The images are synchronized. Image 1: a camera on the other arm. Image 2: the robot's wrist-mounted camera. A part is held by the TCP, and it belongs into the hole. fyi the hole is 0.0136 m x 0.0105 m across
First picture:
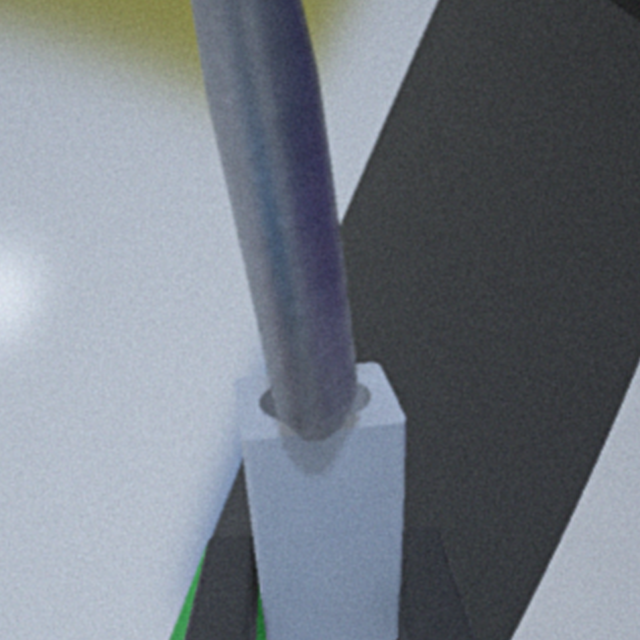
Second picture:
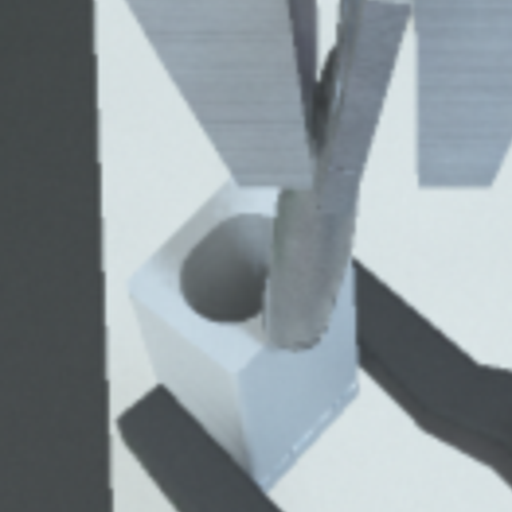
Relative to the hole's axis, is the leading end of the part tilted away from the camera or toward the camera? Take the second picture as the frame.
away
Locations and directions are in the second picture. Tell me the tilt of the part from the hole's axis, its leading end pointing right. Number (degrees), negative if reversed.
-3
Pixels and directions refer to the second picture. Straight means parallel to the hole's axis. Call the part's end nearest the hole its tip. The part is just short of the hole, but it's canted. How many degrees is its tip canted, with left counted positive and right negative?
+3°
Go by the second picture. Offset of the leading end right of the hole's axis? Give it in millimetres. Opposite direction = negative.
4.9
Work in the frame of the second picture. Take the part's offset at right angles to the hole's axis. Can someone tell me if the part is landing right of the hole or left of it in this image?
It's landing right of it.
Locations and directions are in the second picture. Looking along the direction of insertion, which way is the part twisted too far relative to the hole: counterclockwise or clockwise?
counterclockwise
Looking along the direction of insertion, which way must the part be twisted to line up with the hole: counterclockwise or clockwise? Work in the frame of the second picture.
clockwise
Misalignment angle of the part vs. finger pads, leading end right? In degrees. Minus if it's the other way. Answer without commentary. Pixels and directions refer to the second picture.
-6
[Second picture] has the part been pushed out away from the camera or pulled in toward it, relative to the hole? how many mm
pulled in toward the camera, 6.5 mm
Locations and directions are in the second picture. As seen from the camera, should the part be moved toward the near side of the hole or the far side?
far
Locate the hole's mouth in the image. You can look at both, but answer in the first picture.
(315, 398)
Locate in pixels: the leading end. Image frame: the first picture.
(321, 424)
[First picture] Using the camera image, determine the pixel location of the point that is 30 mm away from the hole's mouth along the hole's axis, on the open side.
(297, 150)
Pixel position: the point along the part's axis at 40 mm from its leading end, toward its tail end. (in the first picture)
(260, 71)
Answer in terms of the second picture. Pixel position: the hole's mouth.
(239, 267)
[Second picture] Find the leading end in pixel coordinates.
(295, 312)
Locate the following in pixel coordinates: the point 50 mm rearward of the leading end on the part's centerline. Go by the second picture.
(322, 187)
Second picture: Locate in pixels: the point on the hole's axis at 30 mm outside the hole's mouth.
(214, 130)
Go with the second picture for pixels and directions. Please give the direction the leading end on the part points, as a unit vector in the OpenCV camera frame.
[-0.17, 0.19, 0.97]
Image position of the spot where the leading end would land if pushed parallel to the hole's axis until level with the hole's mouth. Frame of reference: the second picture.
(295, 316)
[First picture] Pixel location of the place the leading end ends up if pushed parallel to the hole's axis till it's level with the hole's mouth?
(322, 433)
